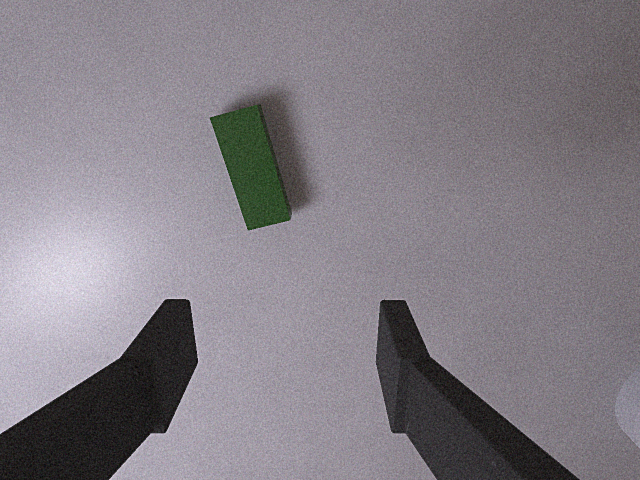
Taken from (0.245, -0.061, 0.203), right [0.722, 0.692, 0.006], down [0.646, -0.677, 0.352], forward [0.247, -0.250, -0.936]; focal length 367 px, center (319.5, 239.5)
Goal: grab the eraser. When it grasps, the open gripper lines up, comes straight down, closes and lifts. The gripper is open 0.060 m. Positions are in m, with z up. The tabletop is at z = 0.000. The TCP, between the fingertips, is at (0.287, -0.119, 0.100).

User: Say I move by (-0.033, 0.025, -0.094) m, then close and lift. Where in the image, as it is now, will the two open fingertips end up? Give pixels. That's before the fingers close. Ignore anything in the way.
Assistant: (229, 161) and (343, 162)

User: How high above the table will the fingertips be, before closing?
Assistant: 0.006 m

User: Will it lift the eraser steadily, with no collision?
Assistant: No

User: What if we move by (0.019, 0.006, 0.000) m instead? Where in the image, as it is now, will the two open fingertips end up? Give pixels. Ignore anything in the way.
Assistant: (252, 353) and (430, 354)

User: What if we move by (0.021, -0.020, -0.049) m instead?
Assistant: (236, 324) and (361, 325)

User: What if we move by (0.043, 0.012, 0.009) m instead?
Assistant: (312, 404) and (496, 404)

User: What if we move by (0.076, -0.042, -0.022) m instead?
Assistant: (287, 457) and (417, 456)

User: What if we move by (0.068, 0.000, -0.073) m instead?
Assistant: (333, 326) and (440, 326)

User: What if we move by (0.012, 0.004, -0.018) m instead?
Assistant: (241, 315) and (399, 316)

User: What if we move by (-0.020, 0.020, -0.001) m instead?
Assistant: (183, 252) and (380, 253)
